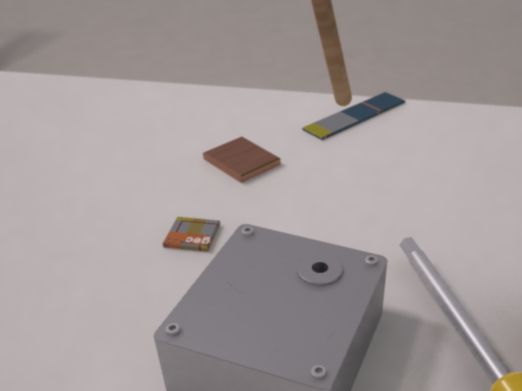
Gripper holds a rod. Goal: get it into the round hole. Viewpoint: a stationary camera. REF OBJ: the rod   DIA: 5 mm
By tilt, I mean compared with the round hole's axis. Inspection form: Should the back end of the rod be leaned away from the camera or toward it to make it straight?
The back end should be leaned 6.7° away from the camera.
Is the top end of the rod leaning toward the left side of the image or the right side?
Left side
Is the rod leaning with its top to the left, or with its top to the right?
Top to the left
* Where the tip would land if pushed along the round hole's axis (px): (338, 281)
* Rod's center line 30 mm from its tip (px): (322, 4)
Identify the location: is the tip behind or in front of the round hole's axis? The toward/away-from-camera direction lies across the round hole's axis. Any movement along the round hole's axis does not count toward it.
In front
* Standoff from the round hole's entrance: 68.5 mm
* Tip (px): (344, 104)
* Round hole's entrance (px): (320, 267)
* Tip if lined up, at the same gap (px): (321, 92)
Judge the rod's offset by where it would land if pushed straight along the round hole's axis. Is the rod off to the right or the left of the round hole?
It's off to the right.
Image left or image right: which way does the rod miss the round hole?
Image right
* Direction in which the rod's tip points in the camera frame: [0.22, 0.69, 0.70]
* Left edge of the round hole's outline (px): (311, 267)
